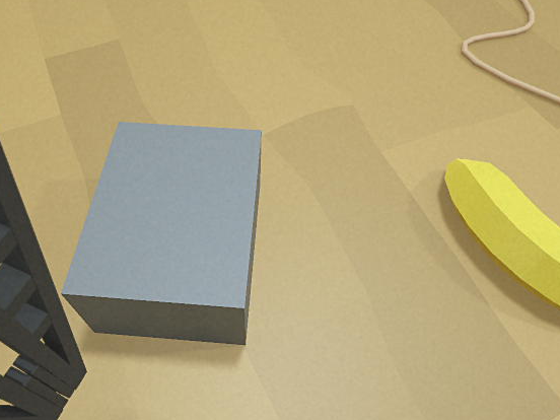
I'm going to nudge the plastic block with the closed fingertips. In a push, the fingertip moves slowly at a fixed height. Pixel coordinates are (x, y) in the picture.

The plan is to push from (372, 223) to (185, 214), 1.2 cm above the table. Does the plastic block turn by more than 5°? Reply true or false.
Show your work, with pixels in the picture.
In the picture, it goes mostly left.
The center of mass is at (179, 229). Projected to the push's height, it's at (181, 236).
The push's line passes above the center of mass.
Pushing left, above the center of mass, turns it counterclockwise.
Answer: true
